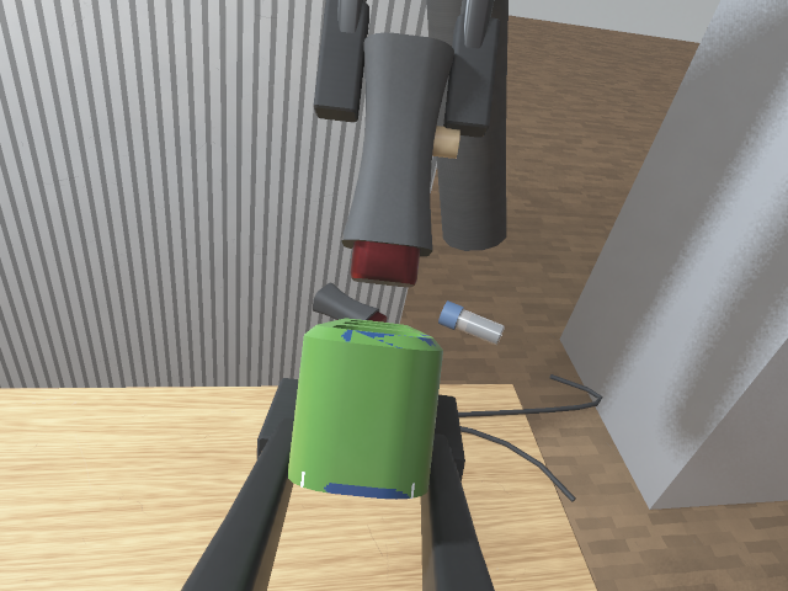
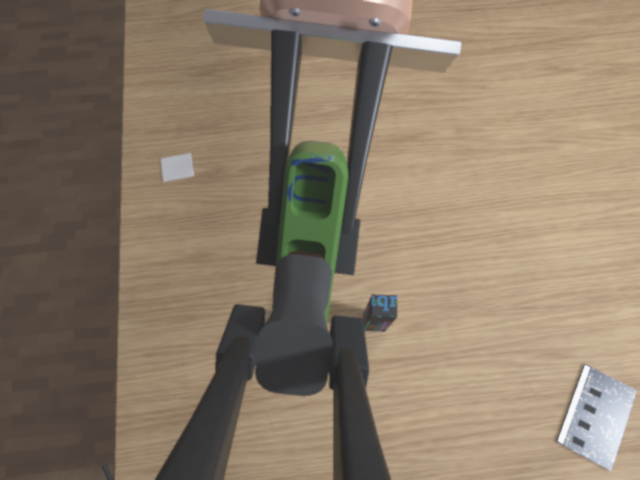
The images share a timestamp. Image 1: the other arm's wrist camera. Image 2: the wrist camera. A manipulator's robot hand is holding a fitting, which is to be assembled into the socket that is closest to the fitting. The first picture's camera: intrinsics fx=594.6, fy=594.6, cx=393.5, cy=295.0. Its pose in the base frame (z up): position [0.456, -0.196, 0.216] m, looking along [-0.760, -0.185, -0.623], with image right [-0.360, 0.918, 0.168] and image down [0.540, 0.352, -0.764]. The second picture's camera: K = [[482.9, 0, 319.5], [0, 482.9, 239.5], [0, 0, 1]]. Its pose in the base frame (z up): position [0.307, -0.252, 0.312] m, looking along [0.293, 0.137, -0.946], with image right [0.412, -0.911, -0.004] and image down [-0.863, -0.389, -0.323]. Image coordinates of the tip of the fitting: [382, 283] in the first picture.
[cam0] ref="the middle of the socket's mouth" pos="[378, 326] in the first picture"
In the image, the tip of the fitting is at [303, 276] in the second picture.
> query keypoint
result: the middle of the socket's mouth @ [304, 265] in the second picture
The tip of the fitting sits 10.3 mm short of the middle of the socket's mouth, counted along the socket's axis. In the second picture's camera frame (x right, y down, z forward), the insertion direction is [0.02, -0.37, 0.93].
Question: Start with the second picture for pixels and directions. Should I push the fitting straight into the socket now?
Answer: Yes. It's lined up and straight, so push it straight in.
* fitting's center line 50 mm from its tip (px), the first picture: [405, 76]
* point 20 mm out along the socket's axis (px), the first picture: [387, 242]
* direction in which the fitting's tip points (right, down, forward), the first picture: [-0.11, 0.99, -0.03]
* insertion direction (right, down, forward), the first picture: [-0.11, 0.99, -0.03]
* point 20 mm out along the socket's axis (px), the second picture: [301, 287]
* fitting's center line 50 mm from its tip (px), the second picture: [294, 350]
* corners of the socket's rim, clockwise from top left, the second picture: [287, 237], [327, 242], [320, 291], [282, 286]
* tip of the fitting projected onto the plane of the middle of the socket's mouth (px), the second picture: [304, 265]
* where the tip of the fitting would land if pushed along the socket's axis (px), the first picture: [378, 326]
